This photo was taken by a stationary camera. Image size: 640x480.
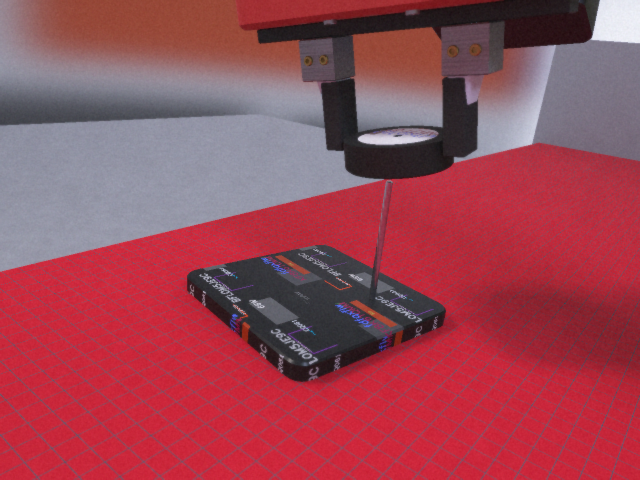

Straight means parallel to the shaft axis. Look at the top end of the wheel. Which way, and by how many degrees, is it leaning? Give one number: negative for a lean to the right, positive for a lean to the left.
+10.8°
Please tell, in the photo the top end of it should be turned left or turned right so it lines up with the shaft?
right
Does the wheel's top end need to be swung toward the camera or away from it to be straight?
The top end needs to be swung away from the camera.
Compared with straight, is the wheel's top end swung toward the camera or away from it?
The top end is swung toward the camera.
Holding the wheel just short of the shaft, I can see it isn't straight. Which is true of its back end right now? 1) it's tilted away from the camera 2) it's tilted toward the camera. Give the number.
2
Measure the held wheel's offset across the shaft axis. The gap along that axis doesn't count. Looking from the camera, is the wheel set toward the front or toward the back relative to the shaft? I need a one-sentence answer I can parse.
It is set toward the front.
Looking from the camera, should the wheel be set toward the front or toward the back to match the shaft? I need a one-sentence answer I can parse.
It should be set toward the back.
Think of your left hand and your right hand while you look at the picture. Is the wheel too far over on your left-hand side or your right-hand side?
It's too far over on the right-hand side.
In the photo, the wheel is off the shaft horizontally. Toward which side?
The right side
